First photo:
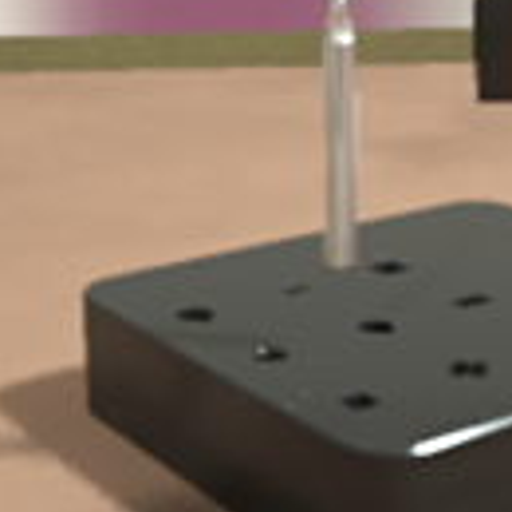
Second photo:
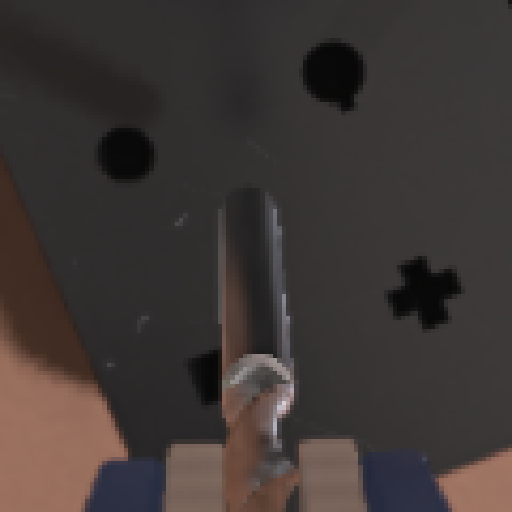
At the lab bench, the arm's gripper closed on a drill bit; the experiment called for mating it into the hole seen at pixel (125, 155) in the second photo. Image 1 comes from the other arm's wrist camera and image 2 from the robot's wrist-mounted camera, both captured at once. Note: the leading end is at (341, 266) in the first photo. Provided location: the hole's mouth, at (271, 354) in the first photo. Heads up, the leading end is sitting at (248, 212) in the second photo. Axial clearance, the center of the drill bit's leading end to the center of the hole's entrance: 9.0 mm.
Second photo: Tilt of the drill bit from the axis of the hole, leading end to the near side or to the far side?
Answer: far side
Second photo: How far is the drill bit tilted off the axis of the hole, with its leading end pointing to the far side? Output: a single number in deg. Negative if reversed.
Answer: 3
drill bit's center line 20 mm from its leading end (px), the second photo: (255, 355)
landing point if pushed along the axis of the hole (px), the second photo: (247, 156)
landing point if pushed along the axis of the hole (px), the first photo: (341, 348)
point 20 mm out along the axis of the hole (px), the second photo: (102, 295)
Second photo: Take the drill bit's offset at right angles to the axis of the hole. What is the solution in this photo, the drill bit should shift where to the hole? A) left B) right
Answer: A
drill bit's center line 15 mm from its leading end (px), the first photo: (339, 124)
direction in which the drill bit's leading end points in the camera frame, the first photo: [0.01, 0.98, 0.18]
